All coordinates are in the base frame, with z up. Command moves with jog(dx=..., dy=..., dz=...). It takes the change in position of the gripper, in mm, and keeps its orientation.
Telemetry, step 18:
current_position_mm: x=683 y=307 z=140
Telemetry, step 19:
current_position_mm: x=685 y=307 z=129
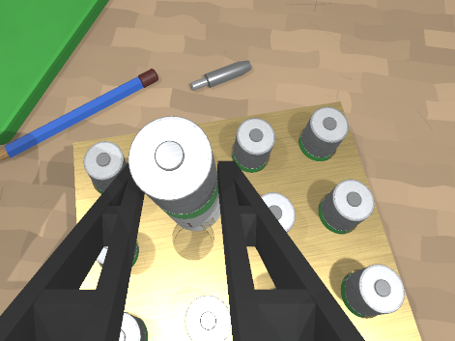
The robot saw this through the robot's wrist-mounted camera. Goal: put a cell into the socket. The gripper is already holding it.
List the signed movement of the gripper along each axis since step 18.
x=2 y=0 z=-11
